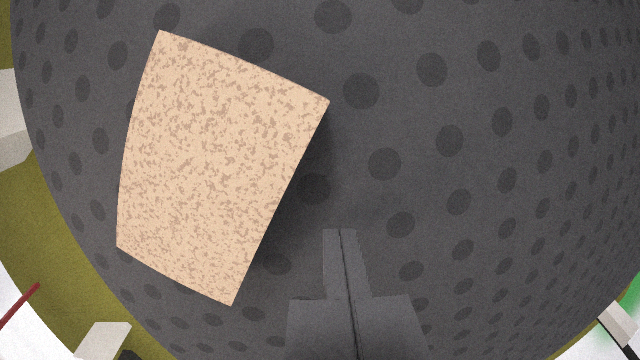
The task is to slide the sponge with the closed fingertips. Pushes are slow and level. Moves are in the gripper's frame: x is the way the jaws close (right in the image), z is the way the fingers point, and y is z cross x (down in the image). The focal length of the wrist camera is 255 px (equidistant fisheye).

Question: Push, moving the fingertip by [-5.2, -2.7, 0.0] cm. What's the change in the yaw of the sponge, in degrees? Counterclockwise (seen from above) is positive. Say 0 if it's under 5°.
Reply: 0

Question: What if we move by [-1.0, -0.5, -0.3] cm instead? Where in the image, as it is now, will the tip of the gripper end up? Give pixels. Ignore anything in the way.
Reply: [317, 232]
